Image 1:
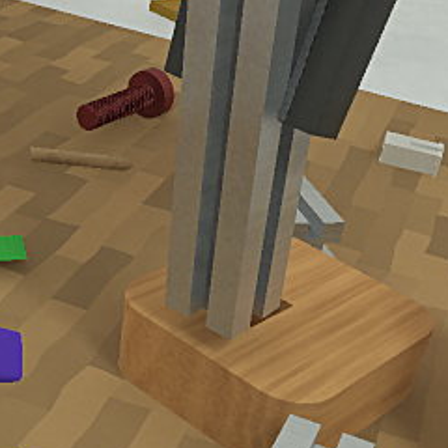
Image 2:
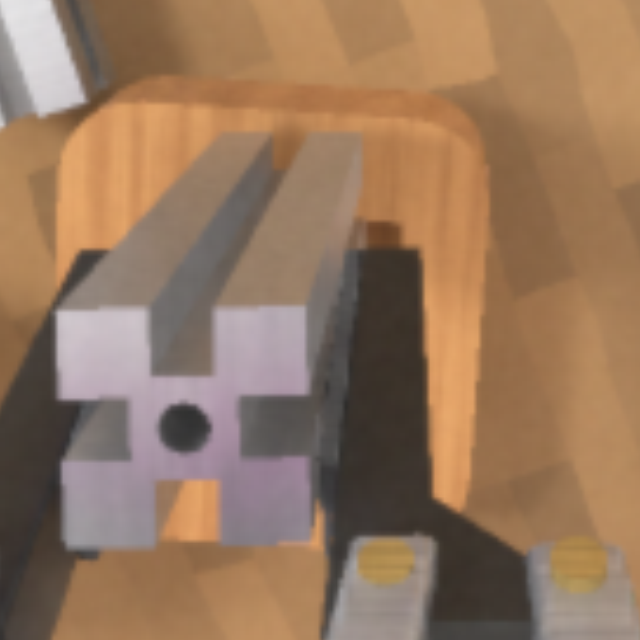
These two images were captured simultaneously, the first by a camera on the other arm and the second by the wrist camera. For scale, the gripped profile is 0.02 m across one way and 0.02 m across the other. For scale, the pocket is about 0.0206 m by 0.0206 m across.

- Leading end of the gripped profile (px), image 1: (222, 305)
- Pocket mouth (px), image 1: (239, 300)
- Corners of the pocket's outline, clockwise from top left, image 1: (183, 294), (234, 272), (293, 305), (243, 331)
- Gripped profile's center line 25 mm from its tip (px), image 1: (235, 211)
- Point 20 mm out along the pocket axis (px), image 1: (252, 230)
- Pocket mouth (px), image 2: (330, 285)
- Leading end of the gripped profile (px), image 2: (293, 200)
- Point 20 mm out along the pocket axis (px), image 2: (318, 332)
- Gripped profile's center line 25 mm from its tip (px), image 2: (273, 240)
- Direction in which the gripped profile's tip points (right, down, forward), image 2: [-0.03, -0.11, 0.99]
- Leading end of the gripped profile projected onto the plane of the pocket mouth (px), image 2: (297, 189)
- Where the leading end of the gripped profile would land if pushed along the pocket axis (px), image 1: (218, 327)
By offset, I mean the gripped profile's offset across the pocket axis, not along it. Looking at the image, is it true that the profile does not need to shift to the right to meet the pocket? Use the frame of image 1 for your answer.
No
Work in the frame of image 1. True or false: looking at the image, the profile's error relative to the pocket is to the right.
False
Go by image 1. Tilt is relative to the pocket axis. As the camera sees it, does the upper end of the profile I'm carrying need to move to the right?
Yes
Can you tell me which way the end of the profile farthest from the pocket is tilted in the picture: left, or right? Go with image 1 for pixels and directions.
Left
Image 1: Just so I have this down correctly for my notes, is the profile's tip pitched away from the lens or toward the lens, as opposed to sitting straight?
Away
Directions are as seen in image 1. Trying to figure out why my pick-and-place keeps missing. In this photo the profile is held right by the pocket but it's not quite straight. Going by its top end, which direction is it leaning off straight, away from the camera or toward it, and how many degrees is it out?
Toward the camera, 3°
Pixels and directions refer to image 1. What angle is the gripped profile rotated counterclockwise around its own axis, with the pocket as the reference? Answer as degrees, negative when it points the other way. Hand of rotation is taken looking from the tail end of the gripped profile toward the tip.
4
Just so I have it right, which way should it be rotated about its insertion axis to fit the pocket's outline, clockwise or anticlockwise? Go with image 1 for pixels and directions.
Clockwise
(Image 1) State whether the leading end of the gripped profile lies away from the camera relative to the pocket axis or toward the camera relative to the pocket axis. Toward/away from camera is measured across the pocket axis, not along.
Toward
